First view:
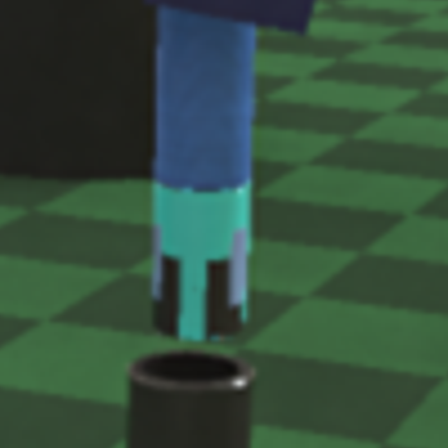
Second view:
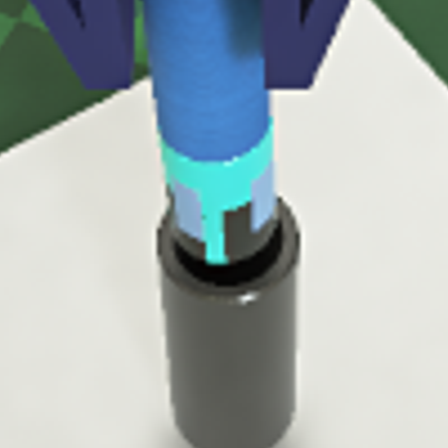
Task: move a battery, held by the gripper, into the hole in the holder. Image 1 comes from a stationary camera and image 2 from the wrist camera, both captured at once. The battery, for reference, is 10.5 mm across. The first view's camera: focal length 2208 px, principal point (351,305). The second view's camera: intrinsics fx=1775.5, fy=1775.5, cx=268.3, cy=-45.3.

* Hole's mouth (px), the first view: (191,367)
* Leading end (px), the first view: (198,328)
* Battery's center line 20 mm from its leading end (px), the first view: (203,156)
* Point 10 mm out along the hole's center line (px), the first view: (194,283)
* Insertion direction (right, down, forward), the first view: [-0.05, 0.96, 0.27]
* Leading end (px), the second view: (223,217)
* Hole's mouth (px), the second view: (227,237)
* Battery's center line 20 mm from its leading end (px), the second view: (212,98)
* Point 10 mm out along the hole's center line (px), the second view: (226,183)
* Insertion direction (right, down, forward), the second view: [0.00, 0.64, 0.77]
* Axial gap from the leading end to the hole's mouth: 5 mm
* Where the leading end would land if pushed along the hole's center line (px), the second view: (224,242)
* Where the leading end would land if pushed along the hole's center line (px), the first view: (197,368)
